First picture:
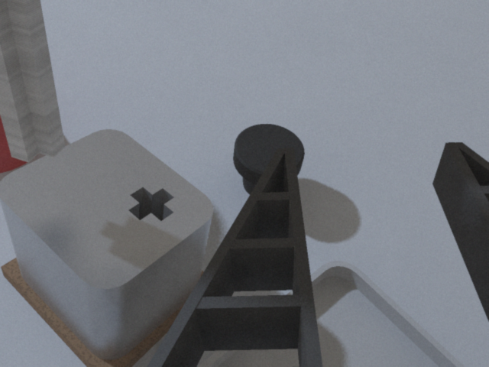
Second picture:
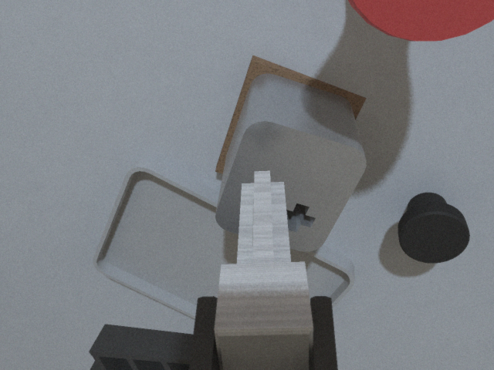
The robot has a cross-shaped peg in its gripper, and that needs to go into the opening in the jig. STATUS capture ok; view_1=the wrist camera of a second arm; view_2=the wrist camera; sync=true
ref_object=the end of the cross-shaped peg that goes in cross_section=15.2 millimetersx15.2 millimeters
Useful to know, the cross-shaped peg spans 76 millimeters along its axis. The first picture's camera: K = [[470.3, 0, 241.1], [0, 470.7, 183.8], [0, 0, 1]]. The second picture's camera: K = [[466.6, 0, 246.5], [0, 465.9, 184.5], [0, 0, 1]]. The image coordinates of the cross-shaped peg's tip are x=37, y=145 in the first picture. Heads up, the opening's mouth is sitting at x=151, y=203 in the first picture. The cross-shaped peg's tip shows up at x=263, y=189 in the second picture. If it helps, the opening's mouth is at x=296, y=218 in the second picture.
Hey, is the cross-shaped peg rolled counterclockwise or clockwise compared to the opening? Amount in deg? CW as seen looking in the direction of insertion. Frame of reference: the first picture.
Counterclockwise, 21 degrees
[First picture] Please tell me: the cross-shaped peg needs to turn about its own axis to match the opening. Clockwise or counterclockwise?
Clockwise
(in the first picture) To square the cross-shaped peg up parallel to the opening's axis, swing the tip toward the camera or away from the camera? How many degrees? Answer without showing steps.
Away, 4 degrees
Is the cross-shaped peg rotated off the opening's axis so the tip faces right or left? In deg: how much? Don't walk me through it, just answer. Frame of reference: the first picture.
Right, 2 degrees
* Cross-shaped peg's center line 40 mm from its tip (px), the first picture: x=7, y=11
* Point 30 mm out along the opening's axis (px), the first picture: x=155, y=136
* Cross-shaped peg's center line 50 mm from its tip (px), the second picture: x=264, y=285
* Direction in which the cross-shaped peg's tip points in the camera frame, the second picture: [0.02, -0.52, 0.86]
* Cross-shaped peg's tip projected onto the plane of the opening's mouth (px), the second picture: x=264, y=157
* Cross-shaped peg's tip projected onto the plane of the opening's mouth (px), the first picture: x=46, y=195
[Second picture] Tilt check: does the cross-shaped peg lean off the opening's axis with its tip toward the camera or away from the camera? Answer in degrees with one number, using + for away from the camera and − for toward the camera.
4
